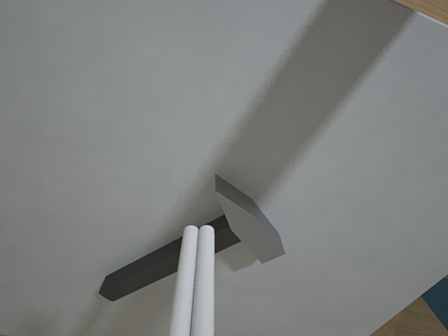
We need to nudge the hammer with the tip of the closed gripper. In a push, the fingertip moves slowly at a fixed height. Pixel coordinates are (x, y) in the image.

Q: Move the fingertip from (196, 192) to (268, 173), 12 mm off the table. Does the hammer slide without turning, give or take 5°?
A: No

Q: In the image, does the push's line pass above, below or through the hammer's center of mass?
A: Above it

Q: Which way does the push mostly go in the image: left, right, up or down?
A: right
